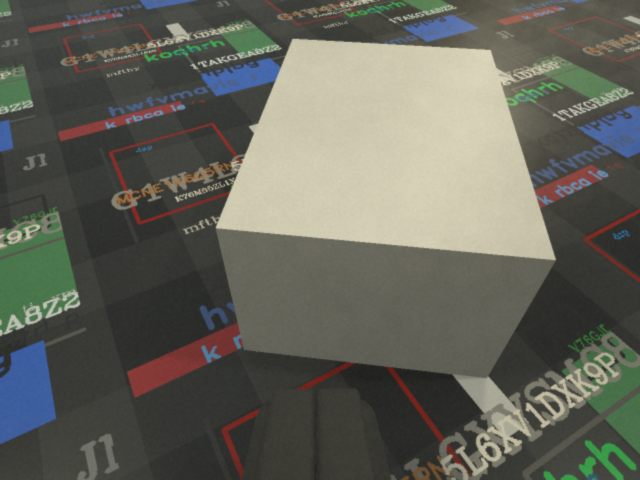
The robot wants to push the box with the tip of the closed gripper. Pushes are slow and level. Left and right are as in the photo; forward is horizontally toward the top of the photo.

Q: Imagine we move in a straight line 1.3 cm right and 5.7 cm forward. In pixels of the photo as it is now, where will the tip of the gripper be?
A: (358, 247)

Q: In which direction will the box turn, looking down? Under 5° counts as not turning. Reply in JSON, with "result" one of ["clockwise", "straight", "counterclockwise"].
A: {"result": "straight"}
